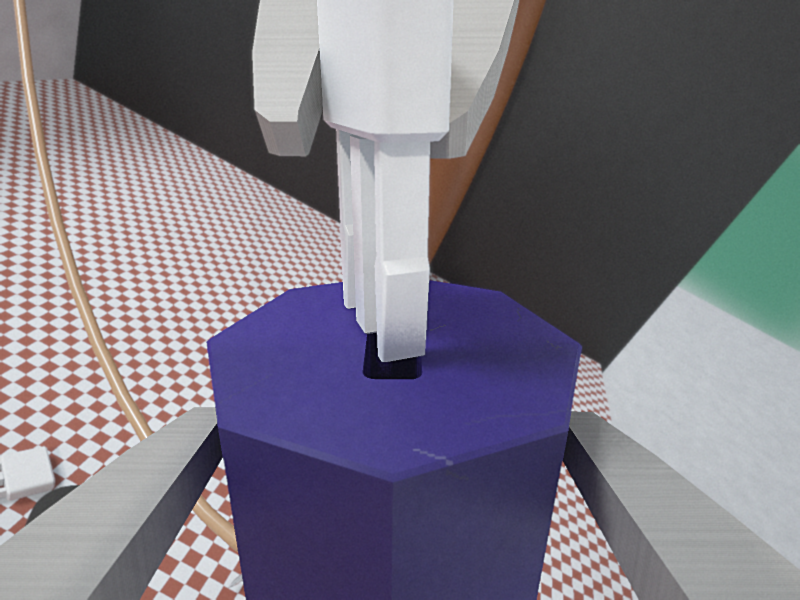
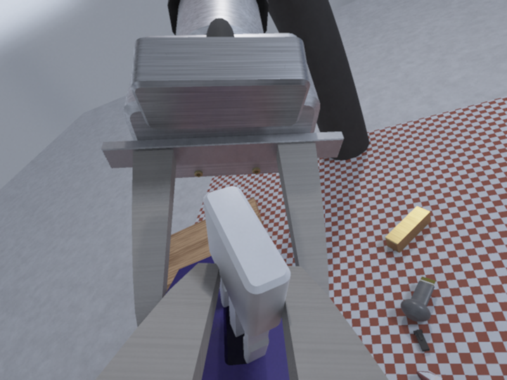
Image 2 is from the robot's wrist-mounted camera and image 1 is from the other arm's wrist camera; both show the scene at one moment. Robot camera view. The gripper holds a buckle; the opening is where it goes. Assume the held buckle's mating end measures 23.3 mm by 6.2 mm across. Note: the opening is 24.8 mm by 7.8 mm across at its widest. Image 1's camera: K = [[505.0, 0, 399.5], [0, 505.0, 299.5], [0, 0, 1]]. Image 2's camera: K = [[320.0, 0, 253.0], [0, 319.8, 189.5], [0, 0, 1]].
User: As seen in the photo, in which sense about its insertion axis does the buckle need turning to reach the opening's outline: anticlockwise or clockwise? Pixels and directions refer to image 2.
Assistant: clockwise
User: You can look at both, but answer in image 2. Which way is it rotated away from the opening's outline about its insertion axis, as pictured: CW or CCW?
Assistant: CCW
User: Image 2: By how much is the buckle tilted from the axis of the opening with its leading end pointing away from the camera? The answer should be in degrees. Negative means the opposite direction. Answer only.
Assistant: 1.0
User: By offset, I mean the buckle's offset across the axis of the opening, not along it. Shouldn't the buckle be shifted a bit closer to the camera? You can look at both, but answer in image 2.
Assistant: No
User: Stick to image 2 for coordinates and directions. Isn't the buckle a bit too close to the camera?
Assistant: Yes
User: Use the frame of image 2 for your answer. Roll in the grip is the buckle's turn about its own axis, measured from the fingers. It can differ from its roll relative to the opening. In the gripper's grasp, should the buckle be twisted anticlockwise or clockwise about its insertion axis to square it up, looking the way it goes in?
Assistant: Clockwise
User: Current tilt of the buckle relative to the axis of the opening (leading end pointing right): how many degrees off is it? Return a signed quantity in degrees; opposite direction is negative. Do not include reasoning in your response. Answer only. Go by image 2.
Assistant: -0.8
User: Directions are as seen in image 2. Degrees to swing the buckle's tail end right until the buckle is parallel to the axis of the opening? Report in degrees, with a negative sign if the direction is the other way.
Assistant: -0.8
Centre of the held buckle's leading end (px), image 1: [380, 326]
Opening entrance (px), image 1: [393, 333]
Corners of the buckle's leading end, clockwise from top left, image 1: [343, 303], [378, 298], [426, 354], [382, 362]
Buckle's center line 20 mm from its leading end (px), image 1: [378, 193]
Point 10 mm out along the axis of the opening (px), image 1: [393, 270]
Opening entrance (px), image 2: [235, 322]
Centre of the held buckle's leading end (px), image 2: [242, 326]
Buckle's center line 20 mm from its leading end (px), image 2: [242, 297]
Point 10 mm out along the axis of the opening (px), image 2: [234, 308]
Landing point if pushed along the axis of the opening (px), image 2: [242, 327]
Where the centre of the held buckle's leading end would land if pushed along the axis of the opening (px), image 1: [380, 328]
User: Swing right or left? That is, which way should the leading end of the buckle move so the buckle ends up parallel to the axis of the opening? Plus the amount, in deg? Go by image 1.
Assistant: 0.8 degrees left
